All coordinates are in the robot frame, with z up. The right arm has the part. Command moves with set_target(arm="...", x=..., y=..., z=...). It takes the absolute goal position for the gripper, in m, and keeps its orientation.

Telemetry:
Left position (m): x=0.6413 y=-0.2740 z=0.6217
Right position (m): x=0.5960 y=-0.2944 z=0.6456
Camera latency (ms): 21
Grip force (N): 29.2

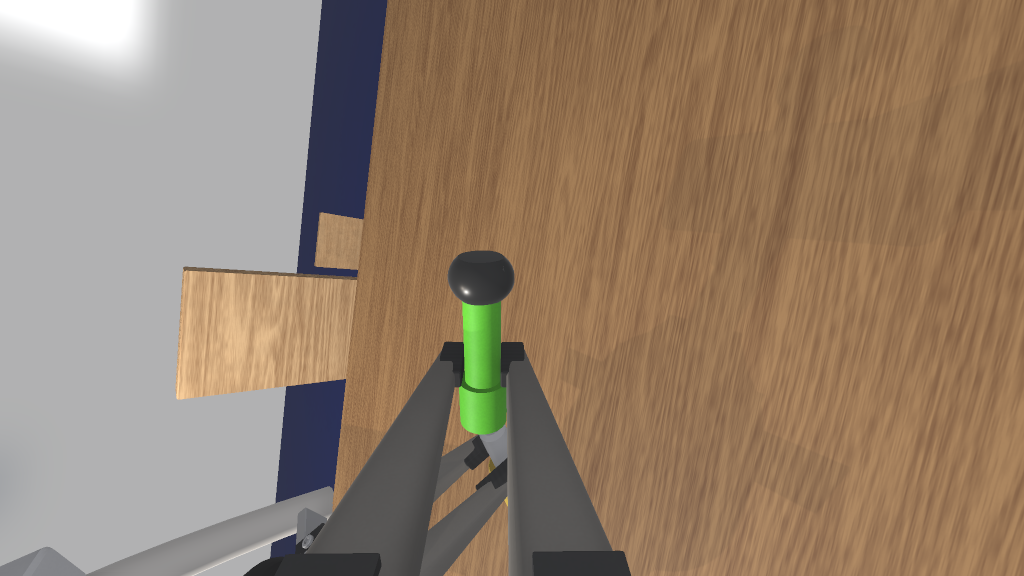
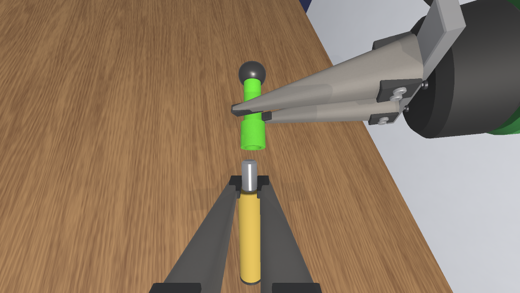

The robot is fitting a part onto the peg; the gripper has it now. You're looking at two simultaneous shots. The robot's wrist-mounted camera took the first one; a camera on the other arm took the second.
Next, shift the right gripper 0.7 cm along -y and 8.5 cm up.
set_target(arm="right", x=0.5960, y=-0.3014, z=0.7306)
